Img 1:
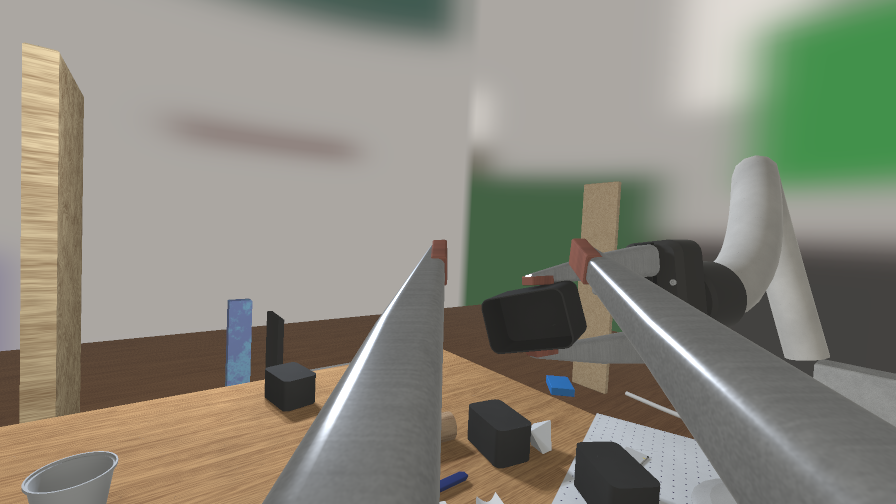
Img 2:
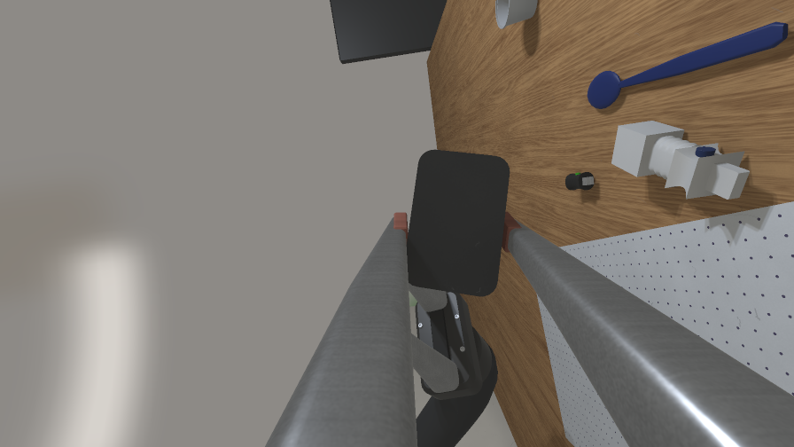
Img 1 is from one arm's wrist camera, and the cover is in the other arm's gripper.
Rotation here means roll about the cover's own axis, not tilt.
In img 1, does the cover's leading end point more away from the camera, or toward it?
toward
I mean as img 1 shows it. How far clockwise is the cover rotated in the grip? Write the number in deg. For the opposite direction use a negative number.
-8.8
